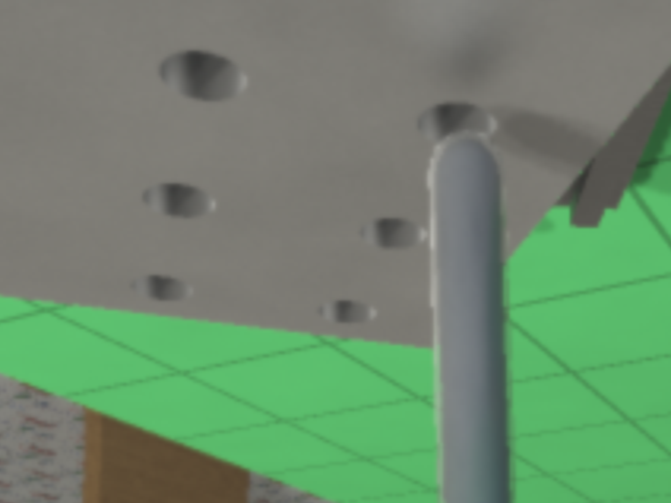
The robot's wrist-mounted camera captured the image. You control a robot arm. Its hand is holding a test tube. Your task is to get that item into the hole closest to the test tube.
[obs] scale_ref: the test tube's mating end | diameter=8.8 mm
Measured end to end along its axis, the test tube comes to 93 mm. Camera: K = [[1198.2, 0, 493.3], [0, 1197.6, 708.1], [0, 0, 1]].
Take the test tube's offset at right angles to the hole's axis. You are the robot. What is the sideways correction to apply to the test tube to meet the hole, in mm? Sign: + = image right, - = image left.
-1.1 mm
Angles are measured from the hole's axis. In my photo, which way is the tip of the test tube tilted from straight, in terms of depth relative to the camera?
Away from the camera
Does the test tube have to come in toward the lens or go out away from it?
out
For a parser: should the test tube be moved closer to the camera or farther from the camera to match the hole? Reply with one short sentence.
It should be moved farther from the camera.
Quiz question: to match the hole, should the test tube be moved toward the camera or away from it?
Away from it
